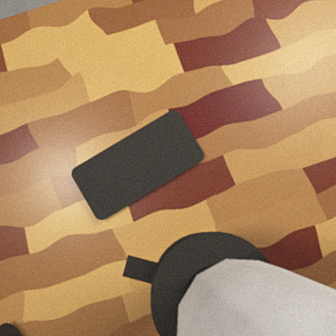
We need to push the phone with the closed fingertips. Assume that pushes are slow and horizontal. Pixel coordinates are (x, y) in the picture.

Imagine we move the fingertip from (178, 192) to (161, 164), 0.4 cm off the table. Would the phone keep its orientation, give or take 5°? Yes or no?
No
